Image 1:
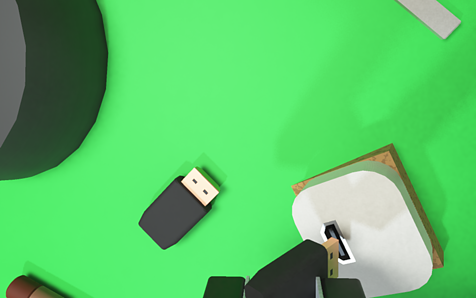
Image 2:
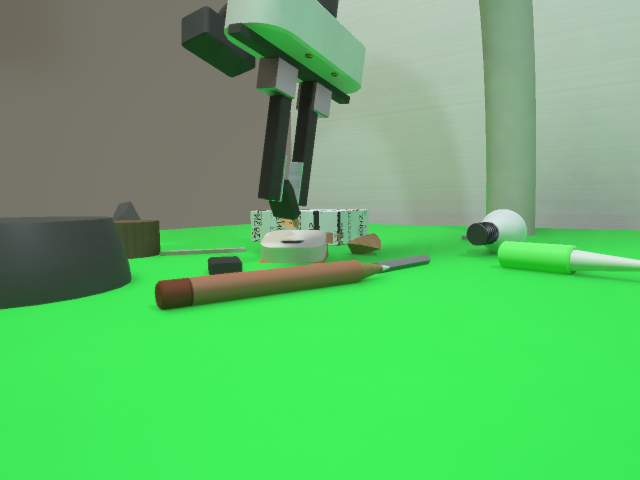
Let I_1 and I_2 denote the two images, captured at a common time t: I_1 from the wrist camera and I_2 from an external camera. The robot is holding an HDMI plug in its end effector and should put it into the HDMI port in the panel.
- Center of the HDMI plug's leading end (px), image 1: [333, 255]
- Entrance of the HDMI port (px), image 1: [336, 243]
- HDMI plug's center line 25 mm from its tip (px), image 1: [283, 292]
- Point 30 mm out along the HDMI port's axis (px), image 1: [314, 292]
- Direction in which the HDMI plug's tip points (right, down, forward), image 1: [0.73, -0.25, 0.63]
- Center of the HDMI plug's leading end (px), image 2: [290, 225]
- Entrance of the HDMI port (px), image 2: [292, 242]
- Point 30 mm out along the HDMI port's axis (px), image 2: [289, 201]
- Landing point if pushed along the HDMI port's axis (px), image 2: [290, 241]
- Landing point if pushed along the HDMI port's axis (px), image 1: [340, 238]
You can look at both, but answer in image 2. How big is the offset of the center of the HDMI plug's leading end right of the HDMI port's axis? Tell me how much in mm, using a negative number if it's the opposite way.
-0.9
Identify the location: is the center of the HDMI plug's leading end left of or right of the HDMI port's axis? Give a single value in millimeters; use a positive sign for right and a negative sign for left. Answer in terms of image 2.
-0.9
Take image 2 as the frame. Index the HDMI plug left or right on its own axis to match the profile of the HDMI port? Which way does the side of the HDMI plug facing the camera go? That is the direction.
Right
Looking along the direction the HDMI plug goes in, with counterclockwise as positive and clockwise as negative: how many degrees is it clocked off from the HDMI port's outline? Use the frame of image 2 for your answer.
-26.1°
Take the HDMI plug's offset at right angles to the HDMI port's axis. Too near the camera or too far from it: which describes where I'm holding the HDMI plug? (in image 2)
Too far from it.
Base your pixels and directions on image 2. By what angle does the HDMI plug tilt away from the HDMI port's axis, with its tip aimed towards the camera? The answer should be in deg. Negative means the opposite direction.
-18.9
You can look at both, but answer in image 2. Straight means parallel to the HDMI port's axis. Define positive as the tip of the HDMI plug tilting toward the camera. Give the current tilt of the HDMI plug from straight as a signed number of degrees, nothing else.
-18.9
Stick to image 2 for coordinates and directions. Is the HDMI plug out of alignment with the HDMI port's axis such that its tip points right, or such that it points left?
Right
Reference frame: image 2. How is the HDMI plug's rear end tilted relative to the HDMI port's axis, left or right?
Left
